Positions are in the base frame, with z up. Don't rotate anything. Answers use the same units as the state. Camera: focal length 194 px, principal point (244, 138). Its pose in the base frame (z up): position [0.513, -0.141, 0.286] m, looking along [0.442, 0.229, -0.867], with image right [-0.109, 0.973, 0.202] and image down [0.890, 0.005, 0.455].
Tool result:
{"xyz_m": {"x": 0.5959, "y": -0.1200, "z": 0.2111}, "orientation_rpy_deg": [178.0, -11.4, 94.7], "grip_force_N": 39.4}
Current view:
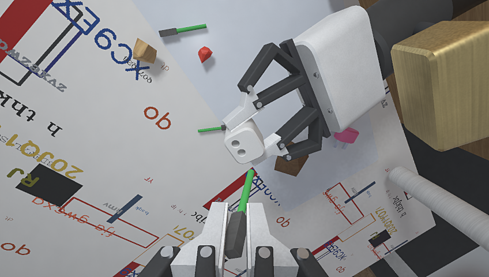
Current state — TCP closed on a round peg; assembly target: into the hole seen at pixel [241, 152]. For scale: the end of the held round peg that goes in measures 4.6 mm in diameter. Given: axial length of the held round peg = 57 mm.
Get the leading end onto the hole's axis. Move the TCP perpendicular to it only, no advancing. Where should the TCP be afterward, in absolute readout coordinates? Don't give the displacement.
{"x": 0.5991, "y": -0.1264, "z": 0.2097}

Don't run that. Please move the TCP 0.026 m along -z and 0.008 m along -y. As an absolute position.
{"x": 0.5959, "y": -0.1280, "z": 0.1851}
